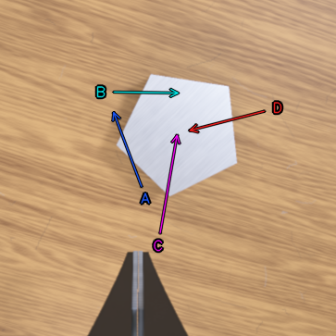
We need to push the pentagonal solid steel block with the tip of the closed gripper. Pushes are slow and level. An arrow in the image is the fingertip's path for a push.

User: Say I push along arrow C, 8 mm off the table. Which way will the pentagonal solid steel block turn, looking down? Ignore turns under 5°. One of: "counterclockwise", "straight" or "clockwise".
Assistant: straight
